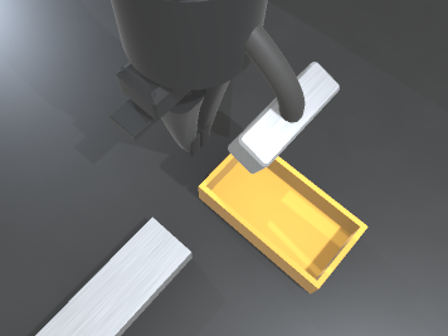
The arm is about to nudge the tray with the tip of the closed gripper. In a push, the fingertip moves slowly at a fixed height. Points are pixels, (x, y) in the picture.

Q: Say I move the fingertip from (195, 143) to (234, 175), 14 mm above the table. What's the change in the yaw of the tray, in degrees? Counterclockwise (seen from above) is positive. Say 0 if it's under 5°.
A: 0
